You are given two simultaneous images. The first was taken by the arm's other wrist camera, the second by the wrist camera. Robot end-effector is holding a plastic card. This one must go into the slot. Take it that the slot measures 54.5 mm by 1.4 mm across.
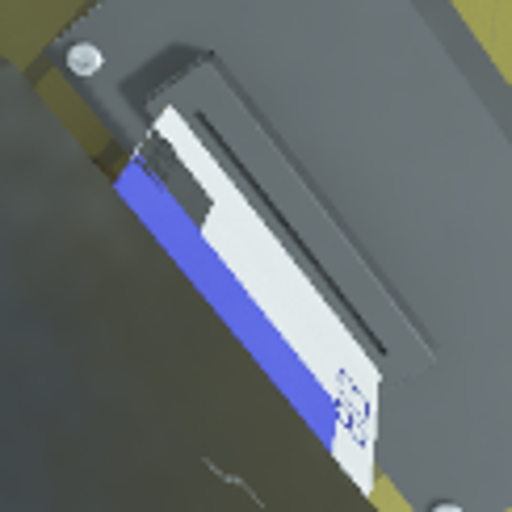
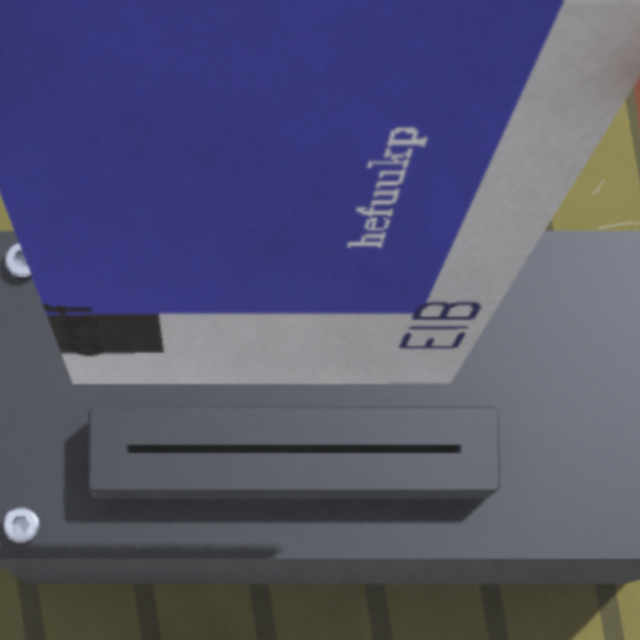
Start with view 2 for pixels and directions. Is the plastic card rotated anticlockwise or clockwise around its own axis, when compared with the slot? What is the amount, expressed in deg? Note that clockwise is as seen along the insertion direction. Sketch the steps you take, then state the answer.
Across its tip, its midline runs from (83, 381) to (440, 380)
Matched to the slot, that would run from (83, 381) to (440, 380)
So it's rolled about 0°
=> 0°
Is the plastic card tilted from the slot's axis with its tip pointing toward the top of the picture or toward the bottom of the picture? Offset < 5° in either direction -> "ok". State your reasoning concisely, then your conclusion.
Tip at (261, 381)
50 mm back along its center line: (283, 187)
If it were straight, that would be at (287, 218)
The difference has a component of 31.1 px toward the top of the picture
At about 10.37 px/mm, that's 31.1 / 10.37 = 3.0 mm
Its rear end leans asin(3.0 / 50) = 3° that way, so its tip points toward the bottom of the picture
=> ok
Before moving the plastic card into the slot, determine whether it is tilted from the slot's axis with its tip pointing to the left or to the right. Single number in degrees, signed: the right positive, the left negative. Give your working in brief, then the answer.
Tip at (261, 381)
50 mm back along its center line: (283, 187)
If it were straight, that would be at (287, 218)
The difference has a component of 3.3 px to the left
At about 10.54 px/mm, that's 3.3 / 10.54 = 0.3 mm
Its rear end leans asin(0.3 / 50) = 0° that way
=> 0
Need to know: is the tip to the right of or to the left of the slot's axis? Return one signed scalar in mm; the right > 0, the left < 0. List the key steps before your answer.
Tip at (261, 381), slot at (294, 448)
Gap along the axis ≈ 20.4 mm
Pushed straight in, it lands at (255, 419)
Its miss has a component of 38.8 px to the left
Scale that way ≈ 6.13 px/mm
Offset = 38.8 / 6.13 = 6.3 mm
=> -6.3
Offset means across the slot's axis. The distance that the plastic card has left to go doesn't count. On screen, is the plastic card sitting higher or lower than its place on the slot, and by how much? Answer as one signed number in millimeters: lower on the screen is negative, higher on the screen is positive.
+4.8 mm
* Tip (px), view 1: (276, 244)
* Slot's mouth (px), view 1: (294, 236)
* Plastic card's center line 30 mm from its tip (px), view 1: (252, 331)
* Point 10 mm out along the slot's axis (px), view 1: (286, 261)
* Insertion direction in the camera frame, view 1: [0.19, -0.51, 0.84]
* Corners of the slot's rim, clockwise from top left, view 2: (133, 444), (454, 444), (454, 452), (133, 452)
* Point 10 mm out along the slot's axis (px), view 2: (299, 433)
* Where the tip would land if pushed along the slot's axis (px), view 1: (294, 193)
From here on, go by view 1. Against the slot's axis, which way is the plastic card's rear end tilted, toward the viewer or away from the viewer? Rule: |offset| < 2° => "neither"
Toward
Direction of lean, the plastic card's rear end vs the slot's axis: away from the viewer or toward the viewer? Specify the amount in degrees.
Toward, 3°
